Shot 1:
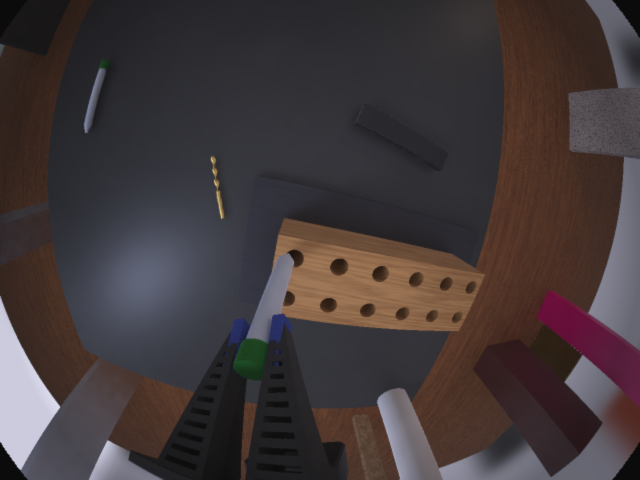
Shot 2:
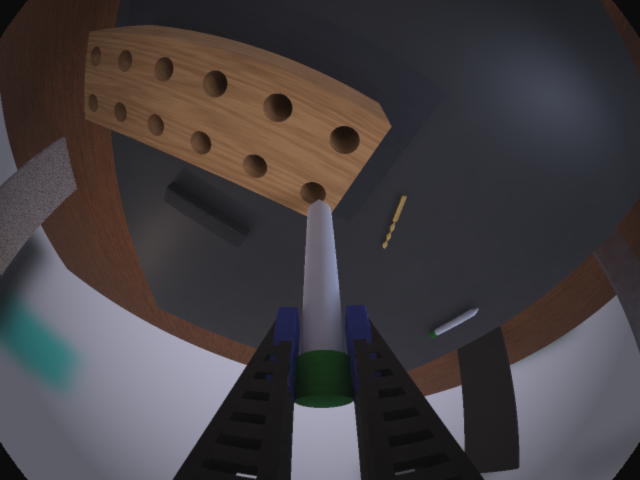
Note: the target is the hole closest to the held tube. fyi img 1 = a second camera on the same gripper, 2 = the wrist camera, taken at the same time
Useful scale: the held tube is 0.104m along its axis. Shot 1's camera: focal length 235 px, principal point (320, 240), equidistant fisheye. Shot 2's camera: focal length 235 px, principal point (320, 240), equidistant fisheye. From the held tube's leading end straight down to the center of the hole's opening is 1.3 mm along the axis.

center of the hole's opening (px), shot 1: (294, 258)
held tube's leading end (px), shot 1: (287, 255)
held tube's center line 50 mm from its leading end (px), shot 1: (274, 294)
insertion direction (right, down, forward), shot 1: [-0.08, -0.28, 0.96]
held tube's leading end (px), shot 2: (319, 202)
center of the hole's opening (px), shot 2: (312, 193)
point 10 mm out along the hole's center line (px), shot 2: (309, 203)
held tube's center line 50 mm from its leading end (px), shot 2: (320, 261)
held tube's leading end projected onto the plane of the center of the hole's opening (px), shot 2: (319, 200)
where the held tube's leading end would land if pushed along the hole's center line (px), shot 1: (287, 254)
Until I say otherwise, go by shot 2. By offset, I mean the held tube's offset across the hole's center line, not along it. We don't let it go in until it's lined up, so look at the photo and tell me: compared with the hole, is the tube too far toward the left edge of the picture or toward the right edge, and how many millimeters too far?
Toward the right edge, 4.8 mm
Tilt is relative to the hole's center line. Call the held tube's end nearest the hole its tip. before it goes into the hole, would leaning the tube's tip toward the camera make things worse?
no
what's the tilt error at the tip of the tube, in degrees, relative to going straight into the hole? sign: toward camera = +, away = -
-8°
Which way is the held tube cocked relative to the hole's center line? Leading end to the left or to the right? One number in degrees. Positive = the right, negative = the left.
-7
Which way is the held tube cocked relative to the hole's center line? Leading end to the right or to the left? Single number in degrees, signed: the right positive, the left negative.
-7
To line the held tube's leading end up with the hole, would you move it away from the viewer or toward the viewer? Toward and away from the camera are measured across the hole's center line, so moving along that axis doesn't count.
toward
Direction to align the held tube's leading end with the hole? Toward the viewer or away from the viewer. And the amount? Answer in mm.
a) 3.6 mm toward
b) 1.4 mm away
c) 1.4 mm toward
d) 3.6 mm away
a
